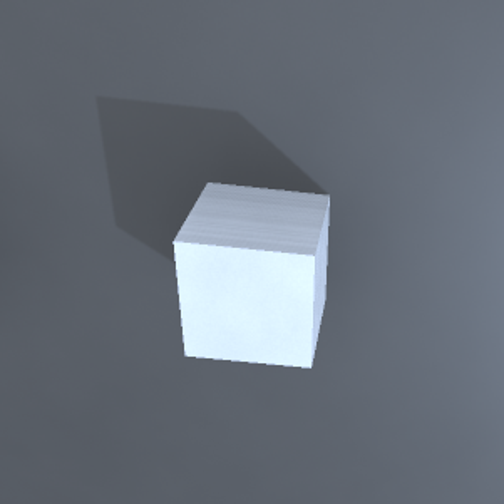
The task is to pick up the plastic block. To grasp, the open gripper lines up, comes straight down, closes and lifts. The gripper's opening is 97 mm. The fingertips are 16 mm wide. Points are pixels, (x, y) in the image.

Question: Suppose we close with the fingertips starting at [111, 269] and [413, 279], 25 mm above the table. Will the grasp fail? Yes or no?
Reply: No
